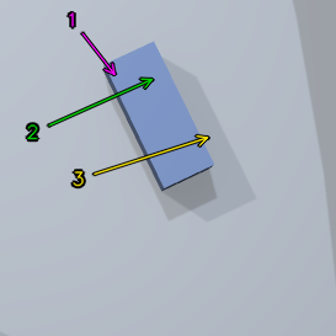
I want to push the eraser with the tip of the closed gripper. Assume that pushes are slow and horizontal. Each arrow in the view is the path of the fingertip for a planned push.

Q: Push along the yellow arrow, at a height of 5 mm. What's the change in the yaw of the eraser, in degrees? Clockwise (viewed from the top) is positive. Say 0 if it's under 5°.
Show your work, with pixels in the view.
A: The push goes from (94, 174) to (207, 137).
In the view, it goes mostly right.
The center of mass is at (157, 117).
The push's line passes below the center of mass.
Pushing right, below the center of mass, turns it counterclockwise.
Answer: -54
